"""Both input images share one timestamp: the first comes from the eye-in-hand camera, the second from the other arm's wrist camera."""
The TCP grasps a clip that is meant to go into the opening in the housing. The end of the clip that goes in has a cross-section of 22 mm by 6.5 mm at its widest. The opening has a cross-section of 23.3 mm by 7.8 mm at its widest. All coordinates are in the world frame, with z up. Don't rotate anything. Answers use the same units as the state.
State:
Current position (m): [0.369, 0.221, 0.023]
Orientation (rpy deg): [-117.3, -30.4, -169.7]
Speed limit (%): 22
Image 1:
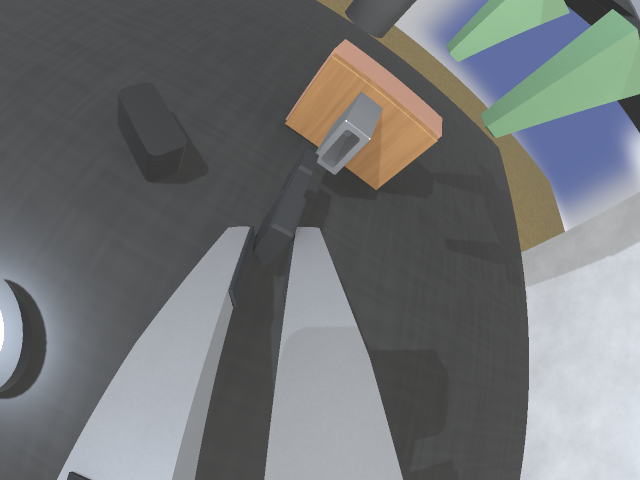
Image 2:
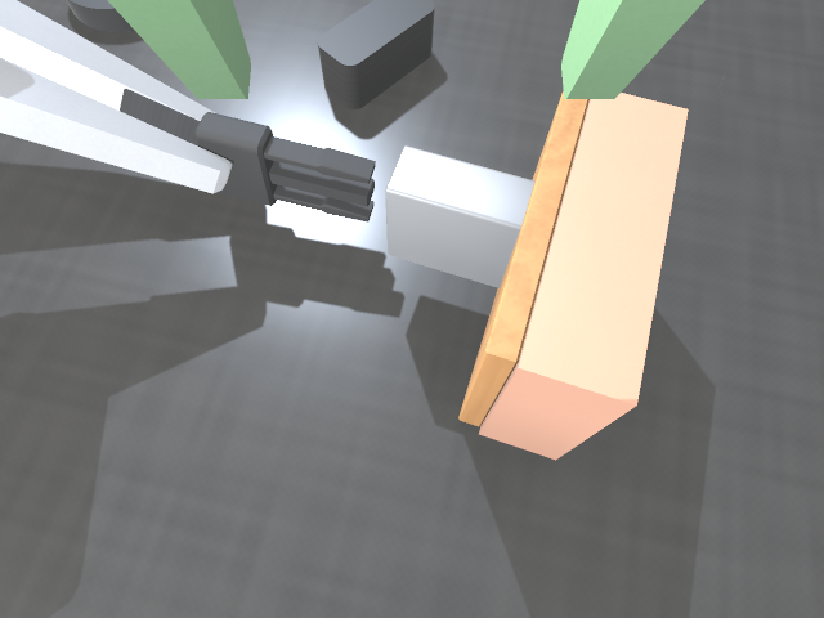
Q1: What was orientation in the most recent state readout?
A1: [-117.3, -30.4, -169.7]
